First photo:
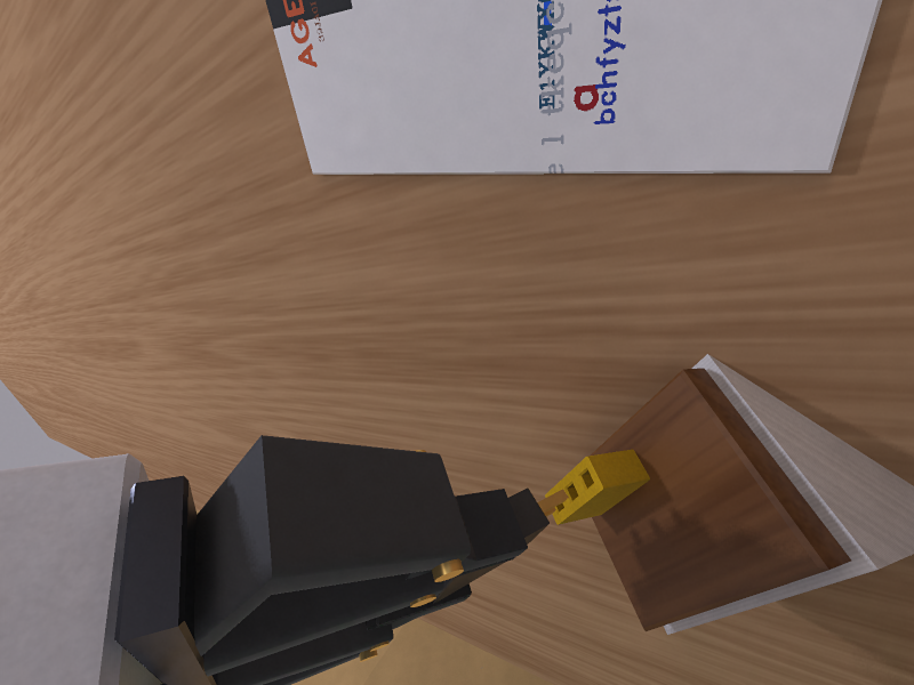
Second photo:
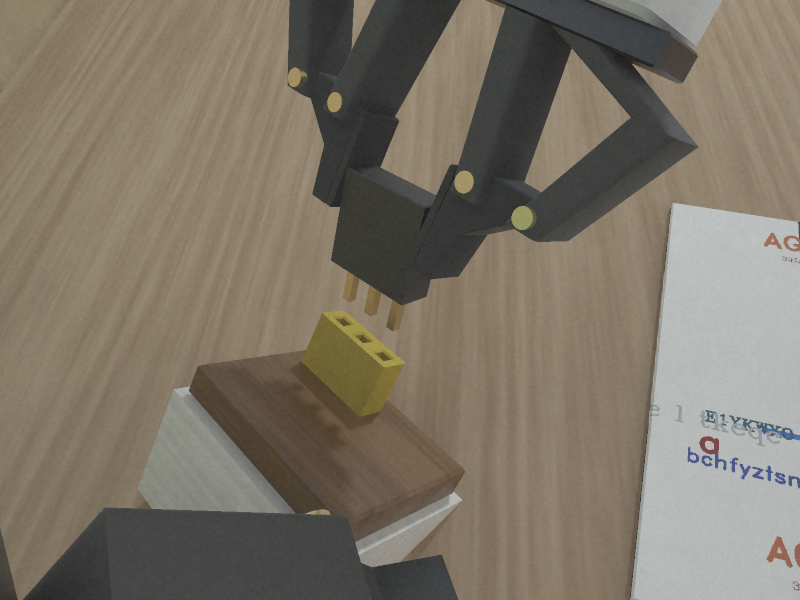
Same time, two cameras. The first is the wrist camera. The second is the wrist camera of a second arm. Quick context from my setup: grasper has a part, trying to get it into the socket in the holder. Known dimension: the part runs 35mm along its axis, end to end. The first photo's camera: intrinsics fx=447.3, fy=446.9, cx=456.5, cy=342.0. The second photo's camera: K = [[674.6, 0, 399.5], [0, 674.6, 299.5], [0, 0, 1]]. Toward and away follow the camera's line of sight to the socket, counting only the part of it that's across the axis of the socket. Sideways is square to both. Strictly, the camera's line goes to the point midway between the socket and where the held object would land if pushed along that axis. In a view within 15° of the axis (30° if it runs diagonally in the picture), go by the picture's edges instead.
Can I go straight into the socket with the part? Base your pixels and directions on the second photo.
Not yet. Tilt the part's tail end 11° to the right and 7° further from the camera, pivoting on its tip. Move the part 1.0 mm to the right and 3.1 mm further from the camera. Then guide it straight in.
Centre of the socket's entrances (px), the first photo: (571, 492)
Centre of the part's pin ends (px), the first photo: (551, 507)
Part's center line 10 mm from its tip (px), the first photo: (521, 523)
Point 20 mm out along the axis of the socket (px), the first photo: (508, 504)
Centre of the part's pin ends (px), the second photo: (370, 313)
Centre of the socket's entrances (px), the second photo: (363, 337)
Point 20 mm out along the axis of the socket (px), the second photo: (393, 272)
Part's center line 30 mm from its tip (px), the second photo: (393, 204)
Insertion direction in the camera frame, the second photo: [-0.41, 0.84, 0.36]
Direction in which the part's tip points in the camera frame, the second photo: [-0.20, 0.86, 0.47]
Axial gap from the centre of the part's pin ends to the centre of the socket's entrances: 8.5 mm
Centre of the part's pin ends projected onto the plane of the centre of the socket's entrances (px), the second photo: (357, 340)
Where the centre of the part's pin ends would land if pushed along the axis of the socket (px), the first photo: (578, 502)
